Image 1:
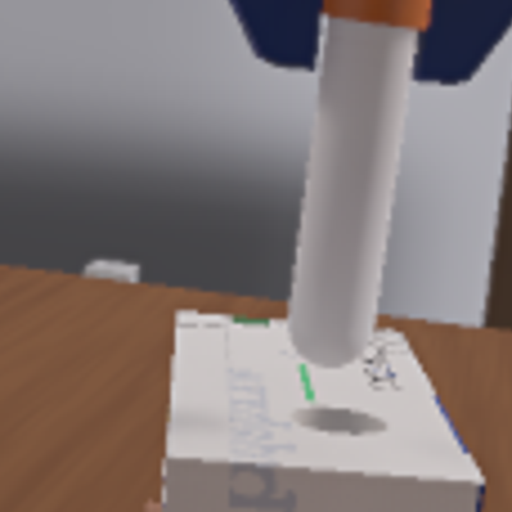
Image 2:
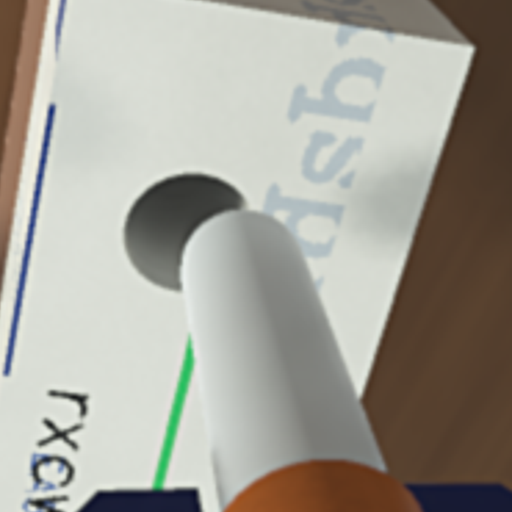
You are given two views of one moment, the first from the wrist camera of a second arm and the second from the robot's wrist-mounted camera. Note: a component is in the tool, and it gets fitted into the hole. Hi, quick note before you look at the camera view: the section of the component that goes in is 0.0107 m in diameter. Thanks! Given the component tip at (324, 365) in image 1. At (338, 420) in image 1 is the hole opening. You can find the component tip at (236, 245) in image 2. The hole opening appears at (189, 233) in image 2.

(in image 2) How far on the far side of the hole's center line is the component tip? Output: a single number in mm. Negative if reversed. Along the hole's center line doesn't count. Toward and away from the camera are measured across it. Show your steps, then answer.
Image 2: tip at (236, 245), hole at (189, 233)
Image 1: tip at (324, 365), hole at (338, 420)
Let g be the gap along the axis, d the offset away from image 2's camera, and s the offset to the right in image 2
s ≈ 3.9 mm
In image 2 it looks 1.9 mm out along the axis: 0.46 g + 0.89 d - 0.03 s = 1.9
In image 1 it looks 6.6 mm out along the axis: 0.97 g + 0.22 d - 0.13 s = 6.6
Solving: g = 7.7 mm, d = -1.7 mm
Answer: -1.7

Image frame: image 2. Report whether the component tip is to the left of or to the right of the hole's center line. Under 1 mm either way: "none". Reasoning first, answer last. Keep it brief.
Tip at (236, 245), hole at (189, 233)
Gap along the axis ≈ 7.7 mm
Pushed straight in, it lands at (225, 208)
Its miss has a component of 41.3 px right
Scale that way ≈ 10.51 px/mm
Offset = 41.3 / 10.51 = 3.9 mm
Answer: Right

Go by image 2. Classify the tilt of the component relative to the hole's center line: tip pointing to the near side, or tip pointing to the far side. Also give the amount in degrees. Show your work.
Tip at (236, 245)
30 mm back along its center line: (287, 433)
If it were straight, that would be at (294, 446)
The difference has a component of 13.4 px to the near side
At about 11.96 px/mm, that's 13.4 / 11.96 = 1.1 mm
Its tail end leans asin(1.1 / 30) = 2° that way, so its tip points to the far side
Answer: 2° to the far side

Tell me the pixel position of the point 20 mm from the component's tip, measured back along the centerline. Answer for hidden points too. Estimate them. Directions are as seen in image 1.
(347, 207)

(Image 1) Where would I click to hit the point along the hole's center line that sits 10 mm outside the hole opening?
(347, 344)

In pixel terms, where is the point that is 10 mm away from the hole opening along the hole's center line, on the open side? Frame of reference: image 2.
(200, 284)

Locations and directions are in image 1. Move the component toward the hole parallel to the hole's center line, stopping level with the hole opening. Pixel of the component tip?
(318, 425)

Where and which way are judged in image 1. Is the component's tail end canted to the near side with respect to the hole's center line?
Yes

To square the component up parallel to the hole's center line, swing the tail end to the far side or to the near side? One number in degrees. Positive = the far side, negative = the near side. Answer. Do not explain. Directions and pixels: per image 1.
2
